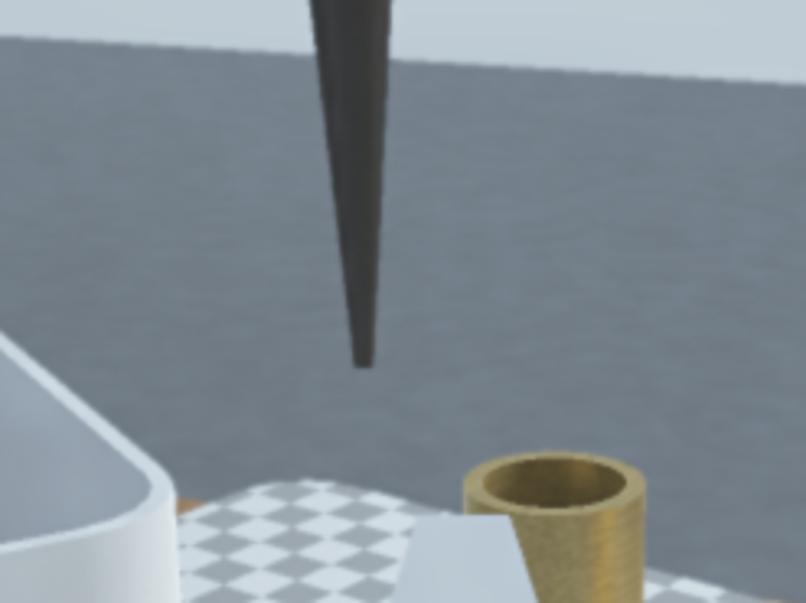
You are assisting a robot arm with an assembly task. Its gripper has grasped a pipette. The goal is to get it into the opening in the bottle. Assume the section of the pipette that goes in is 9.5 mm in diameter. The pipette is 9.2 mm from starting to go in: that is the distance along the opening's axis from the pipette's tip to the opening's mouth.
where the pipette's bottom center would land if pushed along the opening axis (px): (366, 458)
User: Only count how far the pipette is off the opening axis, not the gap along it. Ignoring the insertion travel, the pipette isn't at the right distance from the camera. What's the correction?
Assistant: Bring it closer to the camera.
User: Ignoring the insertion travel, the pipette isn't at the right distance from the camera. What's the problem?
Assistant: It's too far from the camera.
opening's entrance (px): (554, 482)
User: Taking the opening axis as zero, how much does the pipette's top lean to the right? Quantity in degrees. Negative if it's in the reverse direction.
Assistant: 0
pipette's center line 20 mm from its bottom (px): (356, 153)
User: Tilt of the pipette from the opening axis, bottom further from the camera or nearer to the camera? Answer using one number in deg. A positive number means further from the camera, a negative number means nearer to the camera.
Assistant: 0
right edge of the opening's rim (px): (626, 480)
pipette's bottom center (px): (363, 366)
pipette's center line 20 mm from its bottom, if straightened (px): (356, 153)
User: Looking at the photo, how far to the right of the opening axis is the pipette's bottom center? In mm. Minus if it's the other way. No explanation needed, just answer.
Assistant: -17
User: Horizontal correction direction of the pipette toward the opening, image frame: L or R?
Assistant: R
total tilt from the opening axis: 0 degrees
